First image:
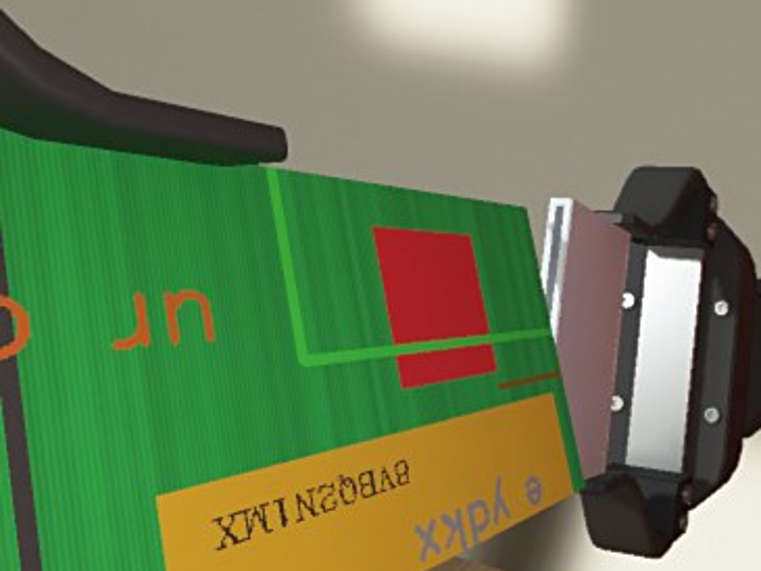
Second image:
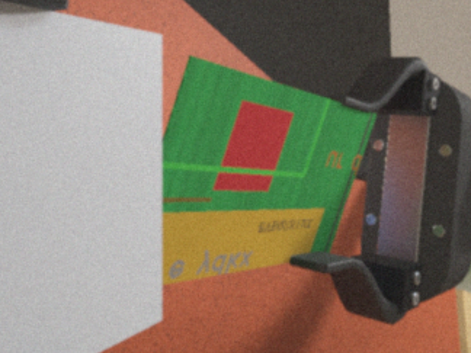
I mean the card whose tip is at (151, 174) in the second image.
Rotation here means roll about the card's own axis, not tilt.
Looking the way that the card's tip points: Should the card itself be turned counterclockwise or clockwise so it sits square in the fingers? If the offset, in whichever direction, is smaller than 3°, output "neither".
clockwise
